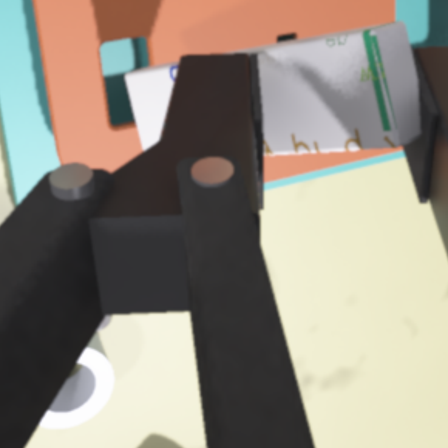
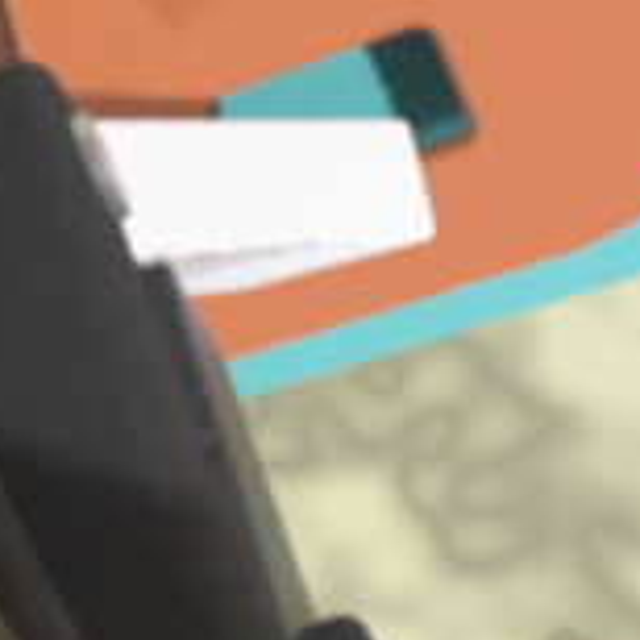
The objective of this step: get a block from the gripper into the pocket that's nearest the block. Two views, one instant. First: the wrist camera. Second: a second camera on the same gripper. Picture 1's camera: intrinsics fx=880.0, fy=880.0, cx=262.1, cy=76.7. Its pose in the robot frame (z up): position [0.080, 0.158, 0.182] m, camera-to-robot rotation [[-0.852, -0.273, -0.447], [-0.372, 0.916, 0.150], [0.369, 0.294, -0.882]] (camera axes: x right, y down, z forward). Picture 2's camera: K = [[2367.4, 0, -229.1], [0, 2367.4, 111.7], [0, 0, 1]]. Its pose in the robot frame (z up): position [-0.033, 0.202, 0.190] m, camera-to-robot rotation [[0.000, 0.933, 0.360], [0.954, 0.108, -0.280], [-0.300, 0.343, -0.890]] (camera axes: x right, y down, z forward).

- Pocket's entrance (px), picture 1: (129, 83)
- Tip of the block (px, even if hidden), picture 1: (151, 113)
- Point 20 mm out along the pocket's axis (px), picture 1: (157, 119)
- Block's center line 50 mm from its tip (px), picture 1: (388, 84)
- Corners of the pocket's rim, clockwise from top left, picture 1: (99, 44), (148, 36), (157, 120), (110, 129)
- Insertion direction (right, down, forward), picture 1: [-0.37, -0.29, 0.88]
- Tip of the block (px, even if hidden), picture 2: (319, 206)
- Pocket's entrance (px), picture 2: (336, 122)
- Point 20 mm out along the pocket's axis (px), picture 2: (308, 232)
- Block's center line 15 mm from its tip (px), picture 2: (187, 213)
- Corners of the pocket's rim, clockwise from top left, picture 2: (200, 105), (426, 23), (476, 139), (251, 215)
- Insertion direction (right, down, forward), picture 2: [0.30, -0.34, 0.89]
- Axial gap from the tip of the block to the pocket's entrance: 1.58 cm
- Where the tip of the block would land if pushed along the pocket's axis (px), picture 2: (340, 121)
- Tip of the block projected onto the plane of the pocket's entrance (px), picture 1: (129, 84)

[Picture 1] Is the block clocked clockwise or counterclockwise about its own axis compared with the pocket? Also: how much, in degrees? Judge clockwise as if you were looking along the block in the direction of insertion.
0°

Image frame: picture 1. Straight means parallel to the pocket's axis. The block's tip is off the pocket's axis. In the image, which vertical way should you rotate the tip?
Up

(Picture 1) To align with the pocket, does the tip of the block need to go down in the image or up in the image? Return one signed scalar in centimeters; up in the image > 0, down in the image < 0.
0.03

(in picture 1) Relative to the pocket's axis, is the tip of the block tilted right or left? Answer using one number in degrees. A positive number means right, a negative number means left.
-25

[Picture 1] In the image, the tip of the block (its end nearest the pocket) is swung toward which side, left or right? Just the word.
left
